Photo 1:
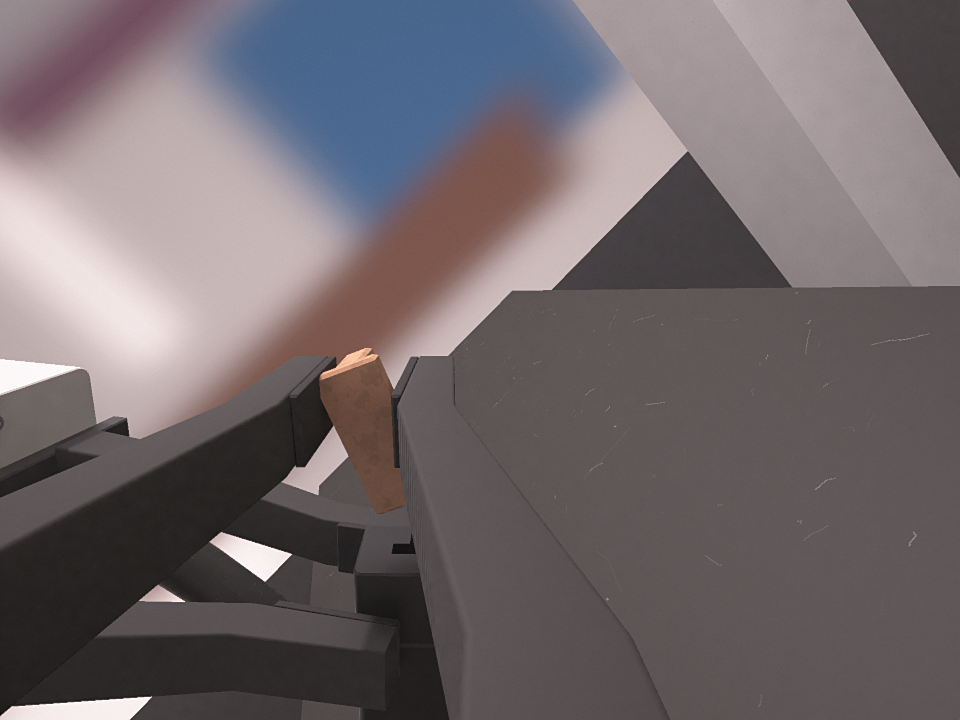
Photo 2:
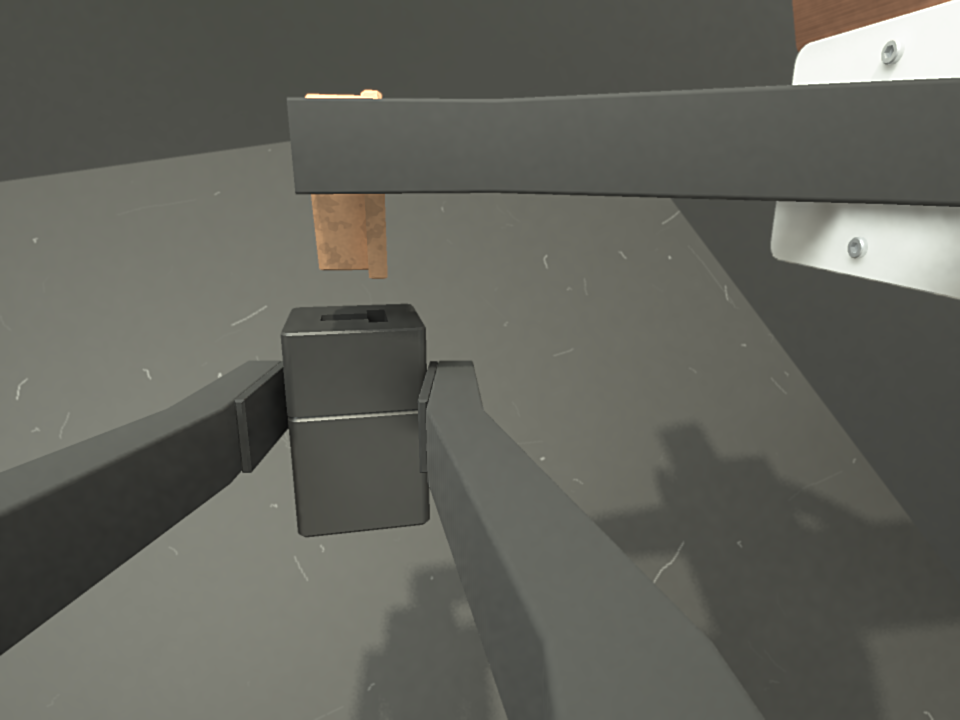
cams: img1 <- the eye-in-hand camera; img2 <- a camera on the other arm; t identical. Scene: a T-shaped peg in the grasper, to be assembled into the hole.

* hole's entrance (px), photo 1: [425, 536]
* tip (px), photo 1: [411, 491]
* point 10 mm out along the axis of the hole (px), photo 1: [425, 492]
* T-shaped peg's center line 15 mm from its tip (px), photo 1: [381, 426]
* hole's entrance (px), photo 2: [353, 316]
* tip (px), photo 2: [354, 264]
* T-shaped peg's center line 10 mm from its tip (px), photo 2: [350, 215]
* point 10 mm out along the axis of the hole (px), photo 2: [351, 265]
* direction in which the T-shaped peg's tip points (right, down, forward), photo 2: [-0.06, 0.79, 0.61]
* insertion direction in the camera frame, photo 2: [0.00, 0.96, 0.27]
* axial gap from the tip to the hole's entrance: 10.5 mm
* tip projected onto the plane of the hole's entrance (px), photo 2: [357, 319]
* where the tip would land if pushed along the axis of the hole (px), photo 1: [411, 537]
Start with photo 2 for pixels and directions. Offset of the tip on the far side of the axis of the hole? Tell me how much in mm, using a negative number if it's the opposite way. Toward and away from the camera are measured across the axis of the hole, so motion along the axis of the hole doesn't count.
-2.7
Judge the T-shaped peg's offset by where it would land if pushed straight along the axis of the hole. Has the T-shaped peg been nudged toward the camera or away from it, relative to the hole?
Toward it
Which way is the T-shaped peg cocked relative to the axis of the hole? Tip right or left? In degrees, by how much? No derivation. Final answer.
1.0 degrees right
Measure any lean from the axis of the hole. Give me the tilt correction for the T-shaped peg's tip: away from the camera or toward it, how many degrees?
Toward the camera, 22.5°
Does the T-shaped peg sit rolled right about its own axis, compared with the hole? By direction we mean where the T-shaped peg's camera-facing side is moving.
no
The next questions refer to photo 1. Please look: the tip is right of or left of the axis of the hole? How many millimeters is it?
2.8 mm left
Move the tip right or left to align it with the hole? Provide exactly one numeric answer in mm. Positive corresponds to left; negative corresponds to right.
-2.8
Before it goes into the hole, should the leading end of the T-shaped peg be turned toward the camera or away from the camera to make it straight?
away
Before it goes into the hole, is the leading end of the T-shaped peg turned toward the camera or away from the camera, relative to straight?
toward
